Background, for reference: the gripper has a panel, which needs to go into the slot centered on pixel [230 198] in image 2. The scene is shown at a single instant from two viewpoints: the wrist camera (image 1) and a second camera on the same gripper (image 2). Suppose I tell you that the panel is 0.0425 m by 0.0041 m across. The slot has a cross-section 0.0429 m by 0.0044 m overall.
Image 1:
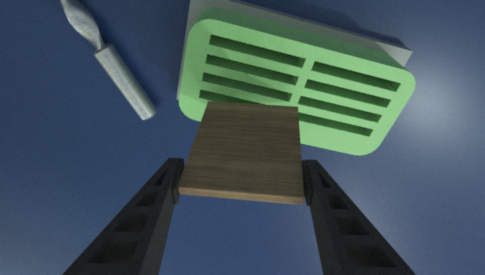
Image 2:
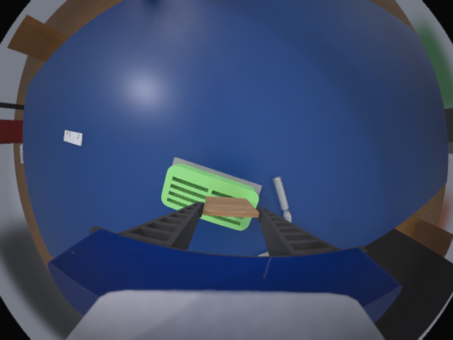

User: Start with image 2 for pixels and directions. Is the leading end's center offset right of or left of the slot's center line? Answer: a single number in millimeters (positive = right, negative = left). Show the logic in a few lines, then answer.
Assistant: Leading end at (226, 199), slot at (230, 198)
Gap along the axis ≈ 3.9 mm
Pushed straight in, it lands at (226, 198)
Its miss has a component of 4.2 px left
Scale that way ≈ 0.91 px/mm
Offset = 4.2 / 0.91 = 4.6 mm
Final answer: -4.6

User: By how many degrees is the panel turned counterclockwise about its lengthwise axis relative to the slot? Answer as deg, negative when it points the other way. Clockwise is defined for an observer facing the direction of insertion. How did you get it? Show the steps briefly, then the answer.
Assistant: Across its leading end, its midline runs from (206, 197) to (245, 200)
Matched to the slot, that would run from (207, 193) to (244, 204)
So it's rolled about 14° counterclockwise
Final answer: 14

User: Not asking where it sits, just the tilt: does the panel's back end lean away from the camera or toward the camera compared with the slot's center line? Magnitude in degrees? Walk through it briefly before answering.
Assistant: If it were straight, the panel would be seen about 17° from end-on
It's seen about 13° from end-on
Its back end leans 17 - 13 = 4° toward the camera, so its leading end points away from the camera
Final answer: Toward, 4 degrees

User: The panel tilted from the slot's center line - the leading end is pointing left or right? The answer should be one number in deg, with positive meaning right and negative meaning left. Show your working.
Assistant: Leading end at (226, 199)
50 mm back along its center line: (231, 212)
If it were straight, that would be at (224, 218)
The difference has a component of 6.4 px right
At about 1.3 px/mm, that's 6.4 / 1.3 = 4.9 mm
Its back end leans asin(4.9 / 50) = 6° that way, so its leading end points left
Final answer: -6
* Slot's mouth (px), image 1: (242, 103)
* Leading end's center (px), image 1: (252, 107)
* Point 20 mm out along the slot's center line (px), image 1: (242, 125)
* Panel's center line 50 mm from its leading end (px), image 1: (240, 187)
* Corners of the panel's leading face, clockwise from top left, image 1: (208, 100), (297, 106), (296, 113), (208, 107)
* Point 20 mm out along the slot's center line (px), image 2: (230, 204)
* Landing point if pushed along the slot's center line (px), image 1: (252, 103)

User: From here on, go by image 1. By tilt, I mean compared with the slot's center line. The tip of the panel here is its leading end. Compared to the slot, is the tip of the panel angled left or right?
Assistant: Right.

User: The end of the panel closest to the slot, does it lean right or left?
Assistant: It leans right.
